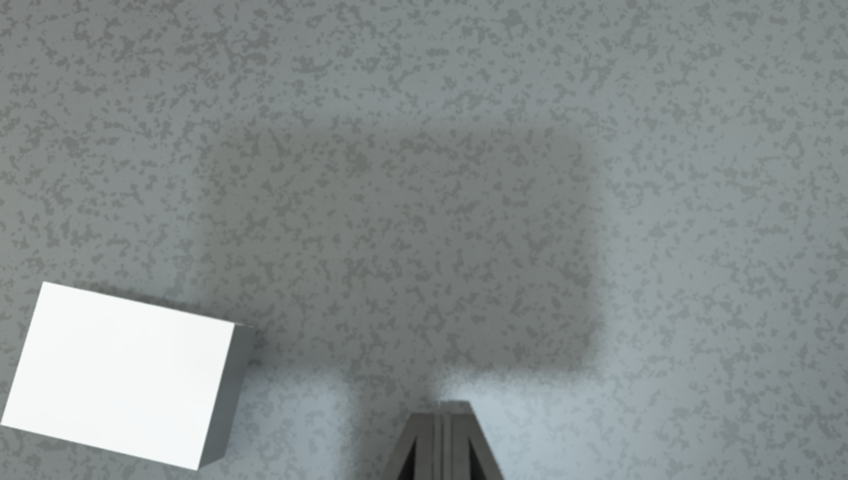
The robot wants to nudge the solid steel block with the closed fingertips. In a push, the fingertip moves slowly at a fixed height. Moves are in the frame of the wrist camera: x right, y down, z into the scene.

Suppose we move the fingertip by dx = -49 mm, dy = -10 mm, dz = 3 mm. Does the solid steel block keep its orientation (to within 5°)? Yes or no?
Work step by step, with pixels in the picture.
The push goes from [442, 442] to [162, 379].
In the picture, it goes mostly left.
The center of mass is at [137, 372].
The push's line passes through the center of mass.
Pushing left, through the center of mass, slides it with almost no turn.
Answer: Yes
